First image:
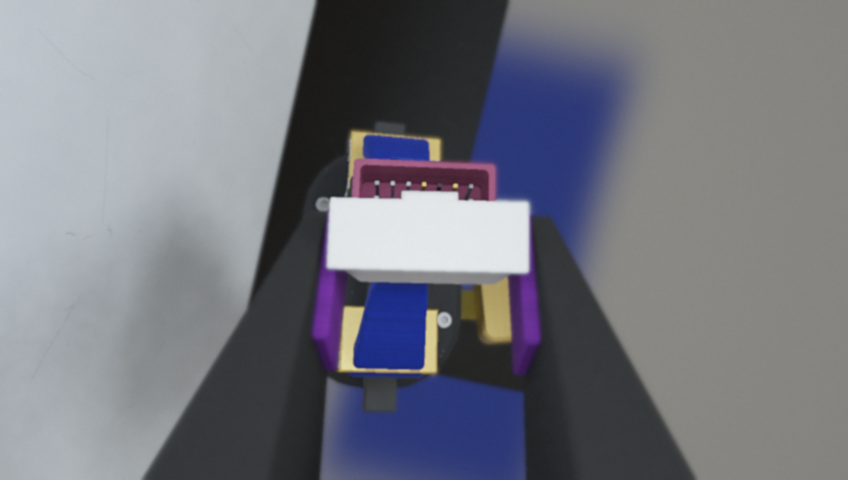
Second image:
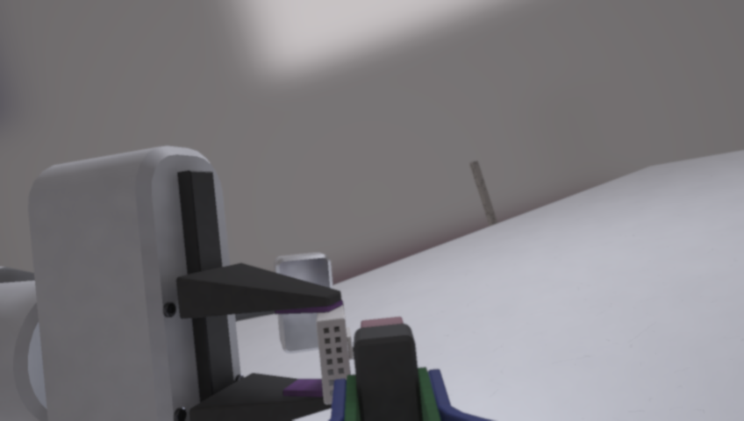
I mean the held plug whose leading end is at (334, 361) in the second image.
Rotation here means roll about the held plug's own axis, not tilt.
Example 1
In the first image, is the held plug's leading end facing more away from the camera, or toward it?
Away
